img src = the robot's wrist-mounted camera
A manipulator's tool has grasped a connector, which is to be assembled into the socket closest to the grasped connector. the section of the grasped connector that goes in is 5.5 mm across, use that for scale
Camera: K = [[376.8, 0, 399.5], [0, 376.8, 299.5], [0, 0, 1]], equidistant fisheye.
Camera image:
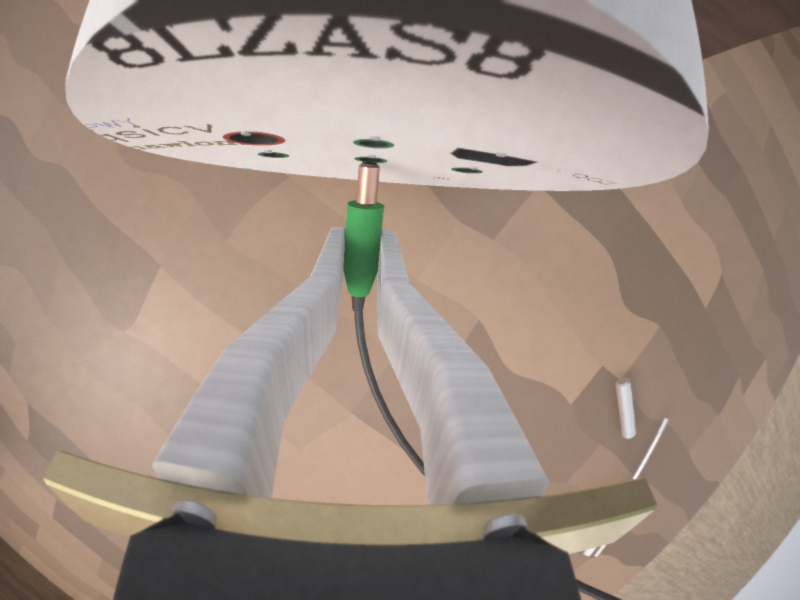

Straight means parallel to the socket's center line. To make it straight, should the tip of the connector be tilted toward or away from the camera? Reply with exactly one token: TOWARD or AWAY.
AWAY
